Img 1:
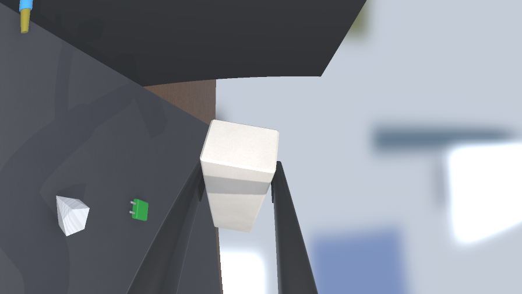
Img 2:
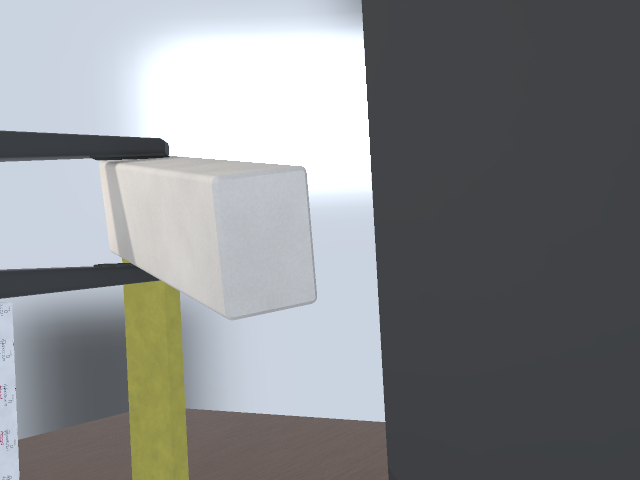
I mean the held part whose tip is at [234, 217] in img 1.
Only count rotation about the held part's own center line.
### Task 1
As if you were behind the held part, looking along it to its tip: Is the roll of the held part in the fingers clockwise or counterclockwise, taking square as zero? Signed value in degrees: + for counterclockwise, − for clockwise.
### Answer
-7
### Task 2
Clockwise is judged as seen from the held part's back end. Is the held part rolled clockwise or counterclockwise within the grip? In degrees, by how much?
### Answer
clockwise, 7 degrees
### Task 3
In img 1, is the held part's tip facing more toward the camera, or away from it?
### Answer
away
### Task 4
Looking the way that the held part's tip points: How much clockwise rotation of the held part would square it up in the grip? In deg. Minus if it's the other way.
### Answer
-7
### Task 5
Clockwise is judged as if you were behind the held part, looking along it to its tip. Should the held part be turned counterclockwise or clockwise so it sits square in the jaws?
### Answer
counterclockwise
